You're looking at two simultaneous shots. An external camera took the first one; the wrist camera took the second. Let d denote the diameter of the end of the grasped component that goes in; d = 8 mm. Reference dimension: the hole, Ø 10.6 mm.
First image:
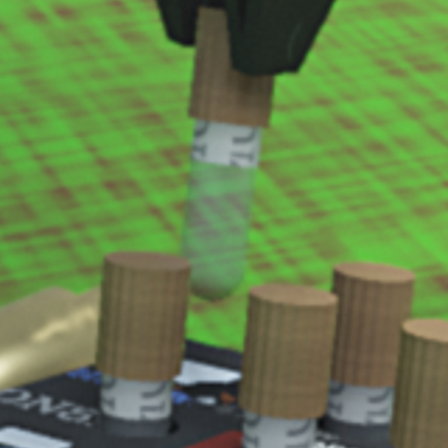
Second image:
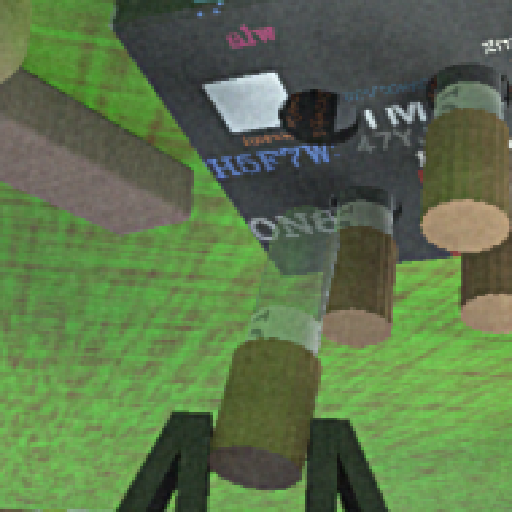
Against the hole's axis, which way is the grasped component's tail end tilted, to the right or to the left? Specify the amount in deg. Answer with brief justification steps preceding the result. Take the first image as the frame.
Tip at [208, 299]
20 mm back along its center line: [227, 137]
If it were straight, that would be at [223, 138]
The difference has a component of 3.7 px to the right
At about 8.41 px/mm, that's 3.7 / 8.41 = 0.4 mm
Its tail end leans asin(0.4 / 20) = 1° that way, so its tip points to the left
Answer: right, 1°

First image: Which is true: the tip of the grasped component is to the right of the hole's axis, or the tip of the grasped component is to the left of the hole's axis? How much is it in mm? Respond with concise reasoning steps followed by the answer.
Tip at [208, 299], hole at [222, 392]
Gap along the axis ≈ 12.4 mm
Pushed straight in, it lands at [199, 396]
Its miss has a component of 22.3 px to the left
Scale that way ≈ 8.11 px/mm
Offset = 22.3 / 8.11 = 2.7 mm
Answer: left, 2.7 mm

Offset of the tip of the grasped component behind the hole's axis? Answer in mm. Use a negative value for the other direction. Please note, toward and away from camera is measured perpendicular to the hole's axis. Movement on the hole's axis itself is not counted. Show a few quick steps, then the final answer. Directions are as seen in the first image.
The first image: tip at [208, 299], hole at [222, 392]
The second image: tip at [311, 215], hole at [319, 118]
Let g be the gap along the axis, d the offset away from the first image's camera, and s the offset to the right in the first image
s ≈ -2.8 mm
In the first image it looks 11.3 mm out along the axis: 0.96 g + 0.27 d = 11.3
In the second image it looks 0.5 mm across the axis (right is positive): -0.82 d + 0.57 s = 0.5
Solving: g = 12.5 mm, d = -2.6 mm
Answer: -2.6
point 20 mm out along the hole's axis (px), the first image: [237, 237]
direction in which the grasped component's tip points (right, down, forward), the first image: [-0.14, 0.98, 0.16]
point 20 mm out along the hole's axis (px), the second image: [302, 249]
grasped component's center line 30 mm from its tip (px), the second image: [263, 427]
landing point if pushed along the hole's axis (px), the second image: [320, 138]
